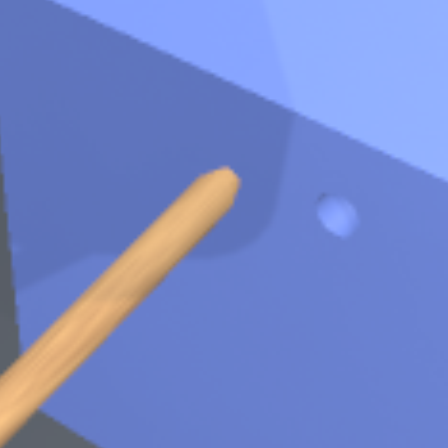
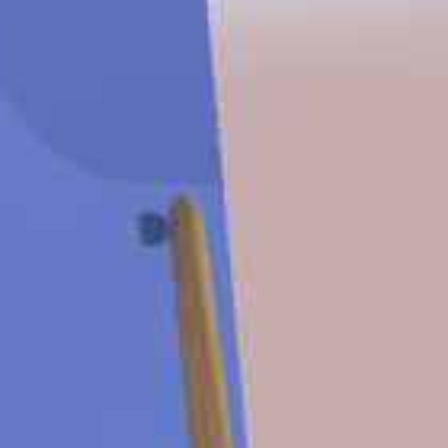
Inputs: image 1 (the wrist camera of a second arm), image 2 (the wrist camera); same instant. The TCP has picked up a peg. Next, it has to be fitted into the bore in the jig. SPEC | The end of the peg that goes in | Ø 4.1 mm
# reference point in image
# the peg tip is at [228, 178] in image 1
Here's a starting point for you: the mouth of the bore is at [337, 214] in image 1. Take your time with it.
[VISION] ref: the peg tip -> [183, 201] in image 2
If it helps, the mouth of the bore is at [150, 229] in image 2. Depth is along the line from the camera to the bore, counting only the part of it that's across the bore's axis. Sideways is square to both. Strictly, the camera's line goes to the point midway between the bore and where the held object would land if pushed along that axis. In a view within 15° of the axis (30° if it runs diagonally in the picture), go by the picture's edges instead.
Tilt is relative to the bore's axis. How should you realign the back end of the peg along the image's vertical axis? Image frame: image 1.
Tilt it up
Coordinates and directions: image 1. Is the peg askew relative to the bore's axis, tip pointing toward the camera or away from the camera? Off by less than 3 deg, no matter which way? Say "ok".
ok
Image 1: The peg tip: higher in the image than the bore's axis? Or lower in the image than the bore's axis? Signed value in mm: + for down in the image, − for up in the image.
-9.3
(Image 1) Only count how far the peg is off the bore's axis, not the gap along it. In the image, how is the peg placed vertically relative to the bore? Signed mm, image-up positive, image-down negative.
+9.3 mm
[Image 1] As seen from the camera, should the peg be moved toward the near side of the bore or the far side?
near
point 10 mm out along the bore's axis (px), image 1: [275, 272]
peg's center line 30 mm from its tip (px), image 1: [30, 381]
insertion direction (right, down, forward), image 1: [0.64, -0.47, 0.61]
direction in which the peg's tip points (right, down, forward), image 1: [0.58, -0.52, 0.63]
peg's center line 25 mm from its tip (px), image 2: [203, 386]
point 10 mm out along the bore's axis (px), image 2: [157, 289]
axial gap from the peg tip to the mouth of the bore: 6.2 mm
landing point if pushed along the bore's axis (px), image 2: [178, 168]
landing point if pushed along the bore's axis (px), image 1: [267, 145]
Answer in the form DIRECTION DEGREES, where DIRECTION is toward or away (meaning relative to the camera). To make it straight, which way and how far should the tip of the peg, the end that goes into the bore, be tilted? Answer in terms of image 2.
away 4.3
